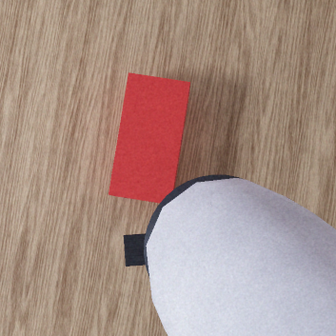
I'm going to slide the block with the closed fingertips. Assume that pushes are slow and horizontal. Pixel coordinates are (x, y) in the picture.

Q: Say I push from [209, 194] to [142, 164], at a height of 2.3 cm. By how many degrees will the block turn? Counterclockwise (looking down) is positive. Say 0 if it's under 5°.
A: -37
